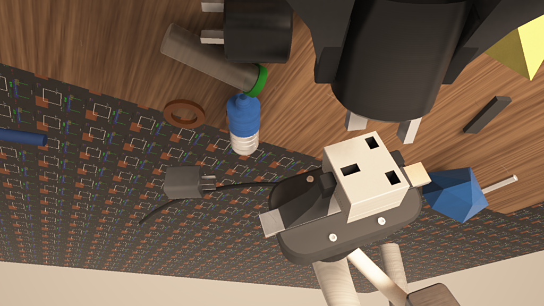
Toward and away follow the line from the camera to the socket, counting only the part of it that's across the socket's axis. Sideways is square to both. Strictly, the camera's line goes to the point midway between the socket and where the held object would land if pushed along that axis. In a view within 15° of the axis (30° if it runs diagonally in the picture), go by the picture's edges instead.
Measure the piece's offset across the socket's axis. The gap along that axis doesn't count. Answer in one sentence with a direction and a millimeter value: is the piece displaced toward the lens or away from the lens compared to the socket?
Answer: It is displaced 2 mm away from the lens.

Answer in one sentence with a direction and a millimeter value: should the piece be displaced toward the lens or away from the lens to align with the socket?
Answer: It should be displaced 2 mm toward the lens.

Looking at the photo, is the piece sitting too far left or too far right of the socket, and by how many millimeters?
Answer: Too far left, 1 mm

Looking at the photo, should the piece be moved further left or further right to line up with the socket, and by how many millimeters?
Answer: Further right, 1 mm

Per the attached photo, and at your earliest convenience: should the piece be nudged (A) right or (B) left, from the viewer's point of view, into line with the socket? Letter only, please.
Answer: A

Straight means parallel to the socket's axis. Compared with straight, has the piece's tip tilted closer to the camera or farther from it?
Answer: Closer to the camera.

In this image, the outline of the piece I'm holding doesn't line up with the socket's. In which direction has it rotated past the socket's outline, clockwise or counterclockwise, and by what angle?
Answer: Clockwise, 6.2°.
